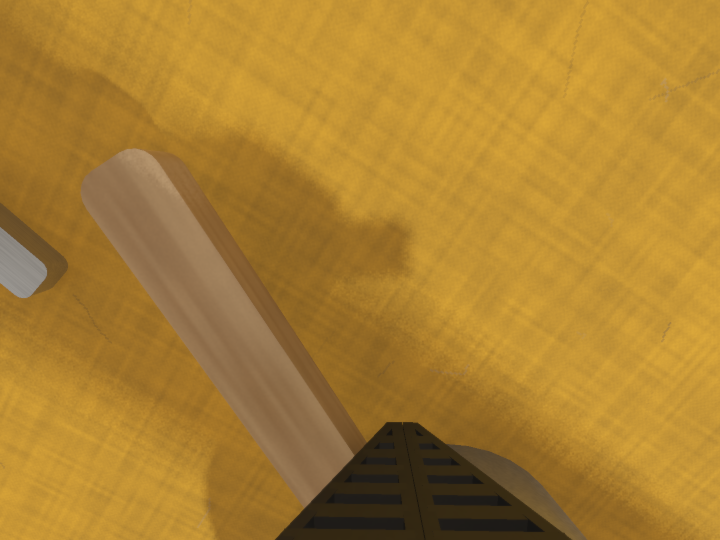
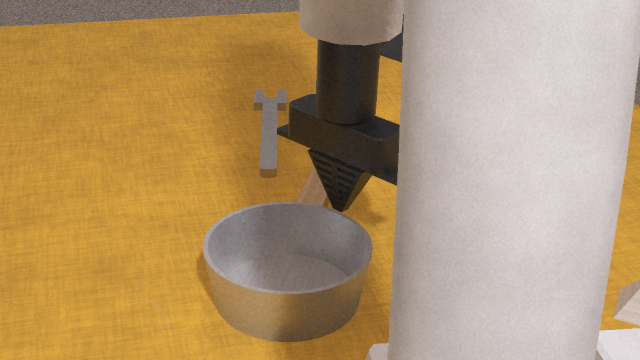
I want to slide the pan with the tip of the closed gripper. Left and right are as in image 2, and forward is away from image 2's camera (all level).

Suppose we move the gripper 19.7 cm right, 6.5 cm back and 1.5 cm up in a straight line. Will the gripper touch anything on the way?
No.
